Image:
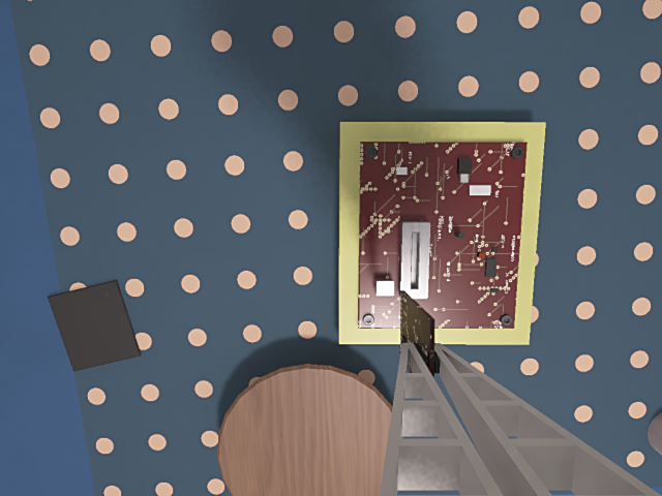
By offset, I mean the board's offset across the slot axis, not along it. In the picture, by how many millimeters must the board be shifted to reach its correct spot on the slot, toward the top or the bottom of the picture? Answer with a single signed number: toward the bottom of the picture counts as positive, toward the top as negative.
-19.0 mm
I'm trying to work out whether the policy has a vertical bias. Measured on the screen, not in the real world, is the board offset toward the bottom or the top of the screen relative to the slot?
Bottom
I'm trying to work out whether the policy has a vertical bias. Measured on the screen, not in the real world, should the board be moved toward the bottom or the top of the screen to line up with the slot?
Top
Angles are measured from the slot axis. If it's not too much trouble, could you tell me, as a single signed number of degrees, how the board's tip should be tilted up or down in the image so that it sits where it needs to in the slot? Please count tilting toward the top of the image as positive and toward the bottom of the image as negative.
+5°
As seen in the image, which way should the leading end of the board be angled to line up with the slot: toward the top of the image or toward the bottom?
top
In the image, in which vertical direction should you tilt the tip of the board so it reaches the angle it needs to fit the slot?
Up
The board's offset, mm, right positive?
-13.2 mm
